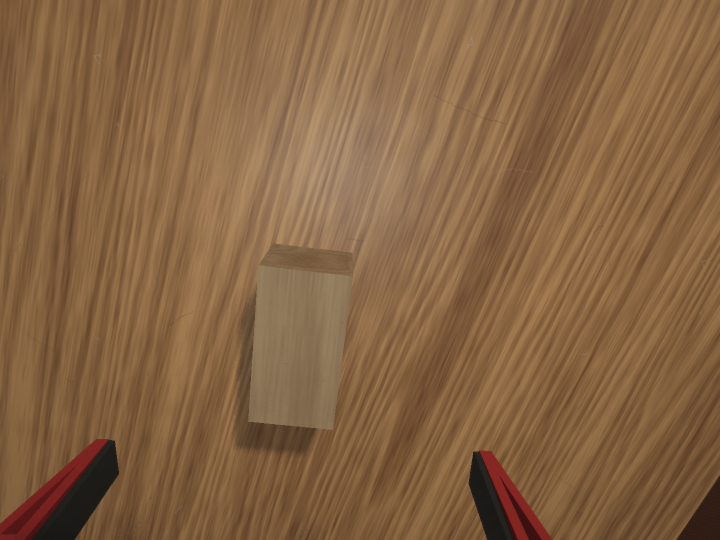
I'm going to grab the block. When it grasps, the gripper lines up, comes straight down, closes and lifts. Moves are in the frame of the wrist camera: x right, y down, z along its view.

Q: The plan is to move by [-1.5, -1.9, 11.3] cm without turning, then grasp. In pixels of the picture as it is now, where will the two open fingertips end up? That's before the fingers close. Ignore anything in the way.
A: [209, 325] and [385, 332]

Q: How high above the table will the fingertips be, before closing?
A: 2.4 cm

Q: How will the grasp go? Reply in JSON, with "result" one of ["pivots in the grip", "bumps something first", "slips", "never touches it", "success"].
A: {"result": "success"}
